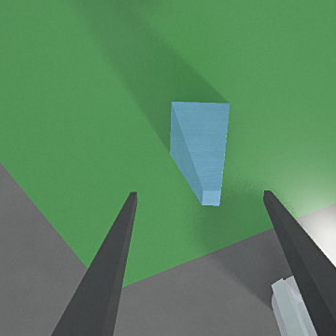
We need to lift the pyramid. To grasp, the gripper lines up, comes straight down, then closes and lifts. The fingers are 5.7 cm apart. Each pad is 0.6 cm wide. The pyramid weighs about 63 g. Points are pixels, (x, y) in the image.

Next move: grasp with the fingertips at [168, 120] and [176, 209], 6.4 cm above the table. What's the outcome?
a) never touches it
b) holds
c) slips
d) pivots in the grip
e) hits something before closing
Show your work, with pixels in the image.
Way in: clear.
Between the pads: nothing. They close 0.6 cm to the side of it.
Answer: a
